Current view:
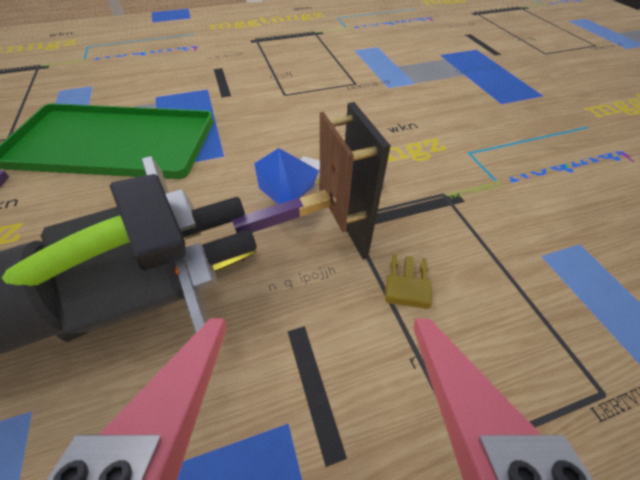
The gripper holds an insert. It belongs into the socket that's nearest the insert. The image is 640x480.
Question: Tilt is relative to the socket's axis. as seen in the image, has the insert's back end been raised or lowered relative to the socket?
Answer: it's been lowered.
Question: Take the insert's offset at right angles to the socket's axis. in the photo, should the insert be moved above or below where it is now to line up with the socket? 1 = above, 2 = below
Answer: 2
